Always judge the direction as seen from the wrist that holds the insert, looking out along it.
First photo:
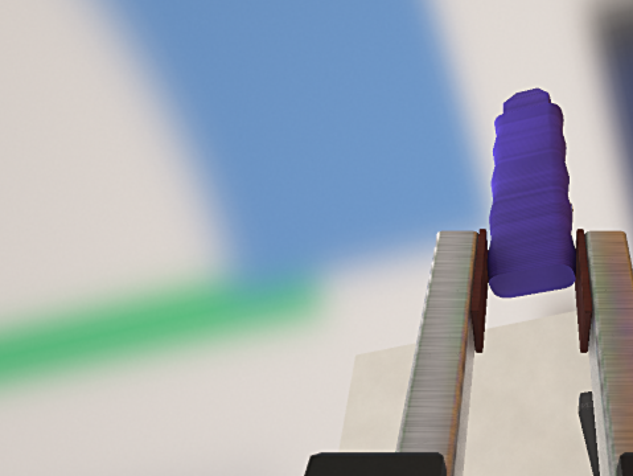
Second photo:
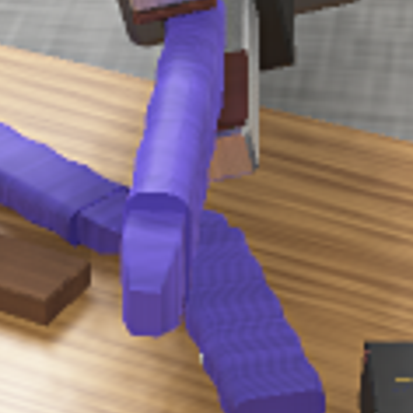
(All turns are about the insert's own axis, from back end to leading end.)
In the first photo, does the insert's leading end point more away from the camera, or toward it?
away
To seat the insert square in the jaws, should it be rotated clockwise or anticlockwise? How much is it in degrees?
15° clockwise
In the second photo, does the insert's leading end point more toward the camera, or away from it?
toward
